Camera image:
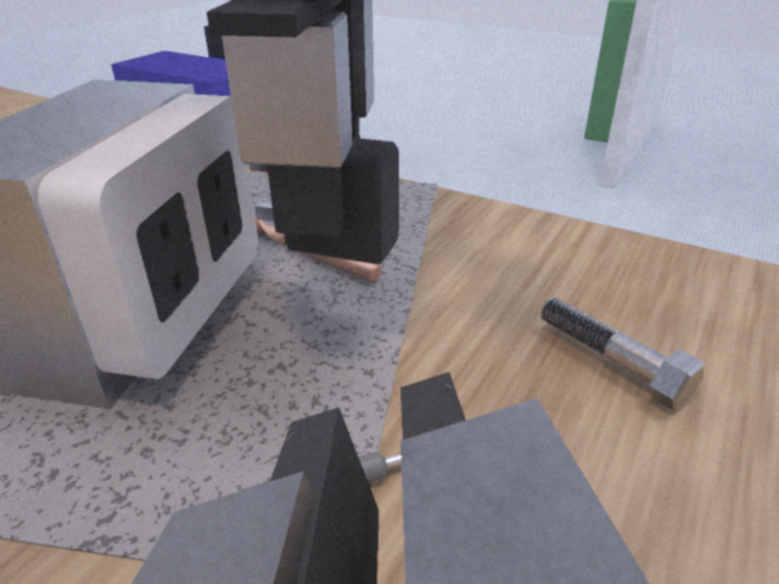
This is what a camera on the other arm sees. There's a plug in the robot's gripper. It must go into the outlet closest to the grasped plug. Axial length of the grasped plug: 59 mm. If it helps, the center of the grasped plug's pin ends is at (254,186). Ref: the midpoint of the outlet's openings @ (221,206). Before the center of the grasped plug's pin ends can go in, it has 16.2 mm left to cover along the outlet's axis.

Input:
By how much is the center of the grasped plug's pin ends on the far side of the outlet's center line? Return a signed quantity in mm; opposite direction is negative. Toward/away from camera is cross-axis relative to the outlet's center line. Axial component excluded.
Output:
-5.0

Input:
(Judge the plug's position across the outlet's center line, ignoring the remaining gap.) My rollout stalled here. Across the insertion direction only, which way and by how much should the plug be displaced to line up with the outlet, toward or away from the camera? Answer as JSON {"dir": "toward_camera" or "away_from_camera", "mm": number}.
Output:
{"dir": "away_from_camera", "mm": 5.0}

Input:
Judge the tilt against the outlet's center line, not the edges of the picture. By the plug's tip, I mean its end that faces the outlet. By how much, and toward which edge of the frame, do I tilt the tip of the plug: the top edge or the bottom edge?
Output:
3° toward the bottom edge

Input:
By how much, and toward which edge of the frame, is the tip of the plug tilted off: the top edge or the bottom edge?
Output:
3° toward the top edge

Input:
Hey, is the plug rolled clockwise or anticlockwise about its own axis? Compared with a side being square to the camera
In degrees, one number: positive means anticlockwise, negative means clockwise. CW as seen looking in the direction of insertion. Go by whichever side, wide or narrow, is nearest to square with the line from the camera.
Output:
+27

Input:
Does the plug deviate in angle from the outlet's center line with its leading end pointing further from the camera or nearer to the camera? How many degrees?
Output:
6° further

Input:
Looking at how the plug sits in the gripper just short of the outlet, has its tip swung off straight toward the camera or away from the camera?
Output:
Its tip has swung 6° away from the camera.
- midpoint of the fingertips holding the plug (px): (321,206)
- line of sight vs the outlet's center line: 64°
